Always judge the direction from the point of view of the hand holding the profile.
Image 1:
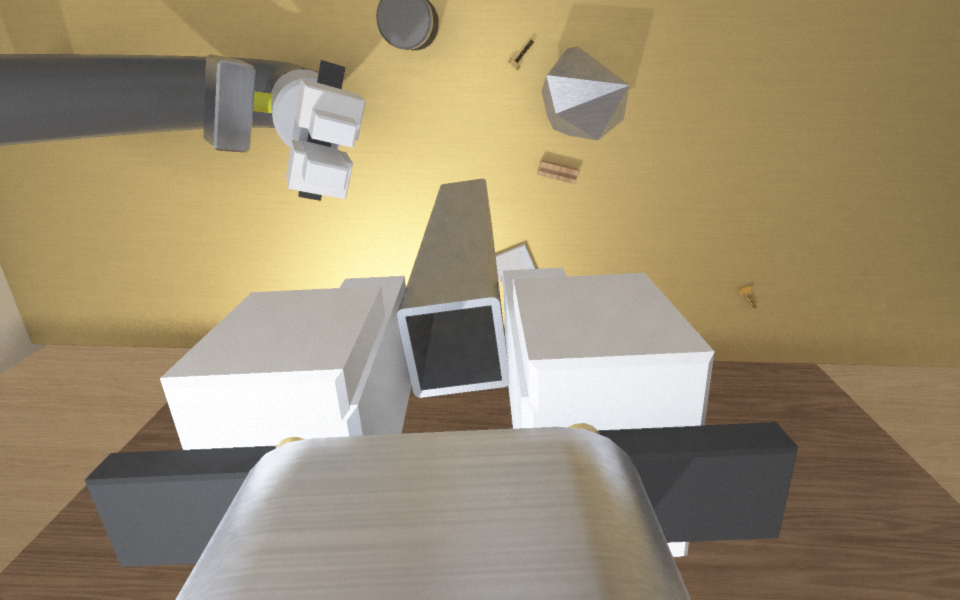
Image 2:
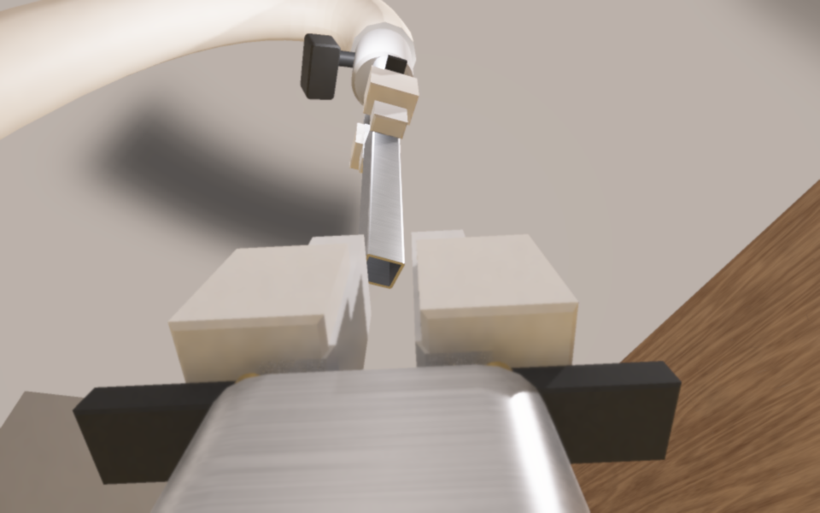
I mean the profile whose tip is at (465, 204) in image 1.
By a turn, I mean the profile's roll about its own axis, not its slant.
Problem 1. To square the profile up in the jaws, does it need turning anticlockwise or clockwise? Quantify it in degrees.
Clockwise, 5.1°
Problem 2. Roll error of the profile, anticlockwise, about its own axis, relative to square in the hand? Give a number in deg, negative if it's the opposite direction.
5.1
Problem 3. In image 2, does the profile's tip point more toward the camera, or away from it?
Toward
